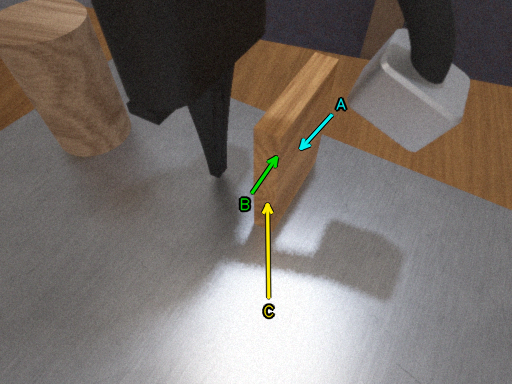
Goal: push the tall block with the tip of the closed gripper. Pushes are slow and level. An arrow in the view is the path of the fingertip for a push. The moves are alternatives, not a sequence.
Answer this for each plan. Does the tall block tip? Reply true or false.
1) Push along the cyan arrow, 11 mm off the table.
false
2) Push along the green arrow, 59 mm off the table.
false
